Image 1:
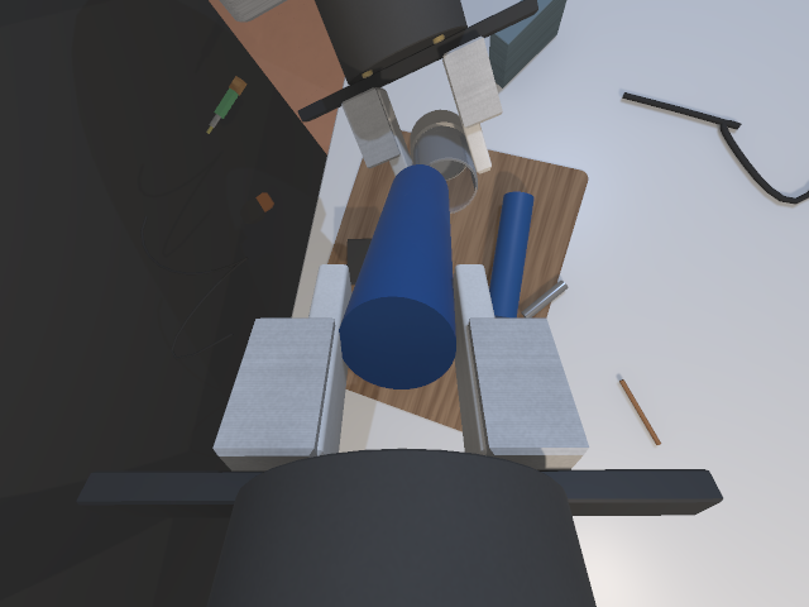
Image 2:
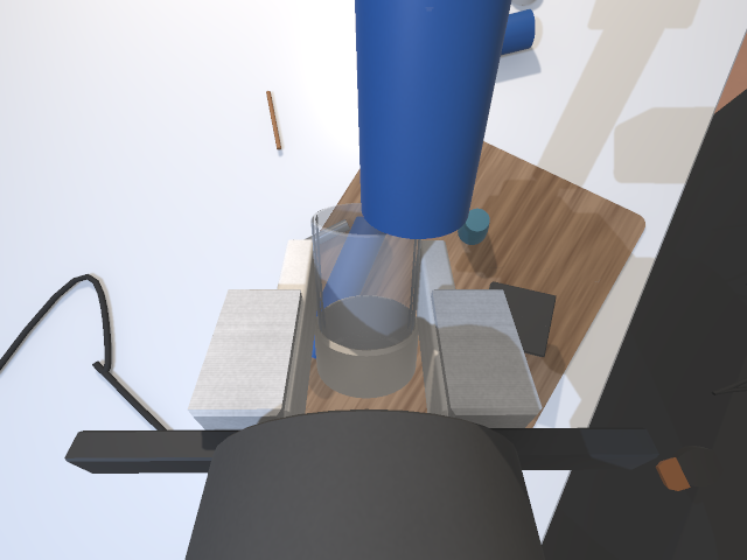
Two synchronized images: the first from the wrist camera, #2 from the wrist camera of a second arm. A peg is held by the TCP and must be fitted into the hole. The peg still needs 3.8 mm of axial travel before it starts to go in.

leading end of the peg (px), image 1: (419, 194)
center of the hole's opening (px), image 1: (446, 188)
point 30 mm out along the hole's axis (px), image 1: (451, 224)
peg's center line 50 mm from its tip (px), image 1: (413, 235)
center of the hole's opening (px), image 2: (366, 216)
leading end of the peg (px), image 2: (414, 208)
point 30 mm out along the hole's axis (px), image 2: (367, 98)
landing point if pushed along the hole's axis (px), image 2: (413, 221)
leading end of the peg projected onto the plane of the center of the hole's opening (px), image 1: (419, 190)
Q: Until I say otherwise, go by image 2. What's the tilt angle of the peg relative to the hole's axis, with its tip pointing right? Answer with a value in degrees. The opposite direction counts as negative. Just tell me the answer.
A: 0
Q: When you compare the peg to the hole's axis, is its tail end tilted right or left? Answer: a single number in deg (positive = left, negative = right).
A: 0
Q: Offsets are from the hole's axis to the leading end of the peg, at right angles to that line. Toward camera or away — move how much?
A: 3.3 mm away from the camera.
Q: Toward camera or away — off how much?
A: 3.3 mm toward the camera.
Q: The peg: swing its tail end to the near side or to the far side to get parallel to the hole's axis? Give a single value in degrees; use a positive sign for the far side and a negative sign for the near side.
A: 15
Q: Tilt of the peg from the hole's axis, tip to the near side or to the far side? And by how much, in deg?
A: far side, 15 degrees
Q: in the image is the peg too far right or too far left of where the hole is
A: too far right
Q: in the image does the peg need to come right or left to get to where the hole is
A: left
